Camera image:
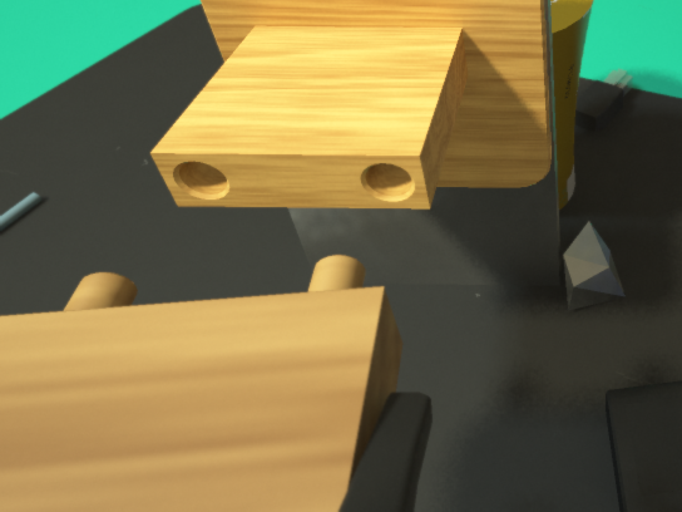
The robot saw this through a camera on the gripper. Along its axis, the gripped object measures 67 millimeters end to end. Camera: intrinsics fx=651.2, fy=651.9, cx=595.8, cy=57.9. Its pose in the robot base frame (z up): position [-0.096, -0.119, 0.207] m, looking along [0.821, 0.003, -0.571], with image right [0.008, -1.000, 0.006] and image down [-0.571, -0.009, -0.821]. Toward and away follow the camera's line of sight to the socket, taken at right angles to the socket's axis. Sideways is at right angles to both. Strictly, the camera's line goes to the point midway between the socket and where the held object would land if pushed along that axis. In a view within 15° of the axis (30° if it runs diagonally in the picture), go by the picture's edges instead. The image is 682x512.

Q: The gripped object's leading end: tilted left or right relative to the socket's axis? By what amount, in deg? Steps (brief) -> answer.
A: Leading end at [227, 276]
30 mm back along its center line: [155, 456]
If it were straight, that would be at [129, 452]
The difference has a component of 25.9 px right
At about 7.48 px/mm, that's 25.9 / 7.48 = 3.5 mm
Its rear end leans asin(3.5 / 30) = 7° that way, so its leading end points left
Final answer: Left, 7 degrees
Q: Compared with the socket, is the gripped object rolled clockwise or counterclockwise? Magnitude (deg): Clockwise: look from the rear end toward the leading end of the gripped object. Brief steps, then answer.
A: Across its leading end, its midline runs from [86, 286] to [364, 265]
Matched to the socket, that would run from [86, 286] to [364, 265]
So it's rolled about 0°
Final answer: 0 degrees
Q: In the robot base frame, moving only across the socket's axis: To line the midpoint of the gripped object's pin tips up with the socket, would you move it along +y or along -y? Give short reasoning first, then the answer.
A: Move right ≈ 2.5 mm, along [0.00, -0.84, -0.55]
Move farther from the camera ≈ 0.3 mm, along [0.00, 0.55, -0.84]
y: 2.5 × -0.84 + 0.3 × 0.55 = -1.9 mm
Final answer: -y
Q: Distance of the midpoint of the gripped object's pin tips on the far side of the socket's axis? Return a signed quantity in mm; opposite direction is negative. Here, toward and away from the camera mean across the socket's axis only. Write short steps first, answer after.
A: Leading end at [227, 276], socket at [294, 181]
Gap along the axis ≈ 25.2 mm
Pushed straight in, it lands at [283, 176]
Its miss has a component of 1.1 px closer to the camera
Scale that way ≈ 3.16 px/mm
Offset = 1.1 / 3.16 = 0.3 mm
Final answer: -0.3
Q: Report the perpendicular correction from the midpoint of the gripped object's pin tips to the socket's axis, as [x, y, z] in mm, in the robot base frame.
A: [0.0, -1.9, -1.7]
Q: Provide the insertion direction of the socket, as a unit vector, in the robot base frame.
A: [1.00, 0.00, 0.00]
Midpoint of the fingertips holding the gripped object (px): [183, 401]
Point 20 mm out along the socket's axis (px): [253, 258]
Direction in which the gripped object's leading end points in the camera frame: [-0.09, -0.61, 0.78]
